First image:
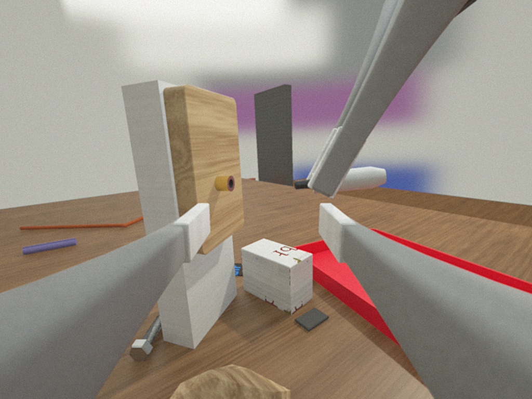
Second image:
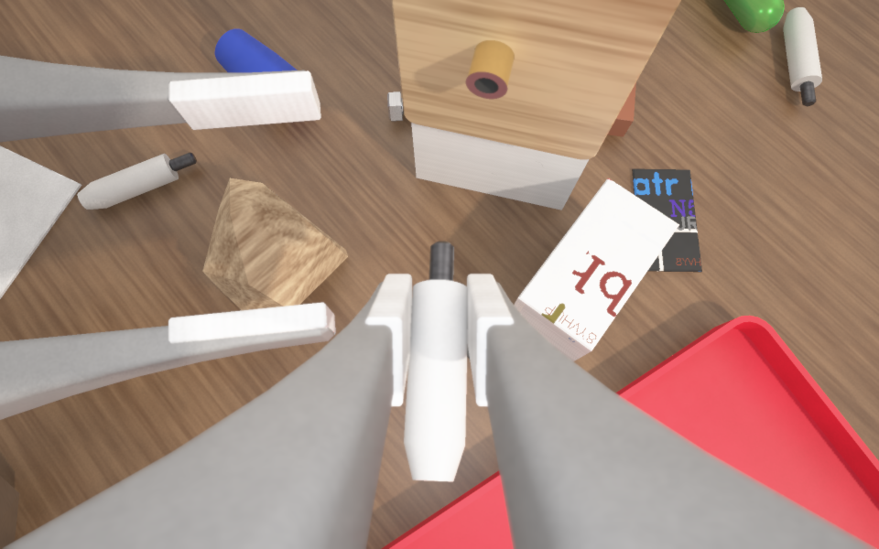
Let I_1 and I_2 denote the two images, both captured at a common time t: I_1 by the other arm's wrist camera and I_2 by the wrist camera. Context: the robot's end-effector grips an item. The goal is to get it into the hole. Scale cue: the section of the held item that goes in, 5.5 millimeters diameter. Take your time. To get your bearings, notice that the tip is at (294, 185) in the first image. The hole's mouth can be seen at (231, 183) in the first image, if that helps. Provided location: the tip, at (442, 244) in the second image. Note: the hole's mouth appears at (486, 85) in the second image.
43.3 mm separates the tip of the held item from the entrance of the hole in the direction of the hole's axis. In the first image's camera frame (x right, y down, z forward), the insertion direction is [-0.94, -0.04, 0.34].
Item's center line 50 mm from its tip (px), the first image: (382, 176)
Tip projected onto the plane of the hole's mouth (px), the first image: (230, 184)
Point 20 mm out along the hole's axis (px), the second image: (468, 155)

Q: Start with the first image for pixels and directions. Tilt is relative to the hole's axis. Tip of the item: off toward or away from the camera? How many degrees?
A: Toward, 11°
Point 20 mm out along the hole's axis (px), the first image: (259, 183)
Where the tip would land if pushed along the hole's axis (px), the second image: (483, 86)
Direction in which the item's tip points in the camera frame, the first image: [-0.98, 0.09, 0.18]
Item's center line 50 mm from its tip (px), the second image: (433, 475)

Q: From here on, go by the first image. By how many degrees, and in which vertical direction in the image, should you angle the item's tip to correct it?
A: 7° up

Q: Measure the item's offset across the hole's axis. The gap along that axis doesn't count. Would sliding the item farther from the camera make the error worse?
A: No

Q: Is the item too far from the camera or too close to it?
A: Too close to the camera, by 1 mm.
